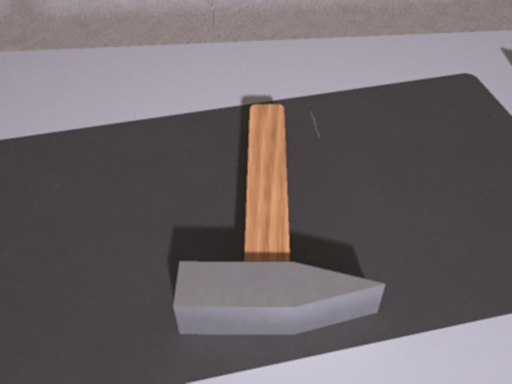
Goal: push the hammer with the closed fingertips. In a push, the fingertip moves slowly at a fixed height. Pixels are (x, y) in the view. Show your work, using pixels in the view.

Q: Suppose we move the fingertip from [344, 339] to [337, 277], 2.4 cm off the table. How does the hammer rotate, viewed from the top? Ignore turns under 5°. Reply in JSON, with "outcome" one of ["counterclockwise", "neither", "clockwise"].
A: Center of mass: [260, 286]
Looking along the push, its line passes 4.6 cm right of the center of mass.
Pushing on the right turns it counterclockwise.
Answer: {"outcome": "counterclockwise"}
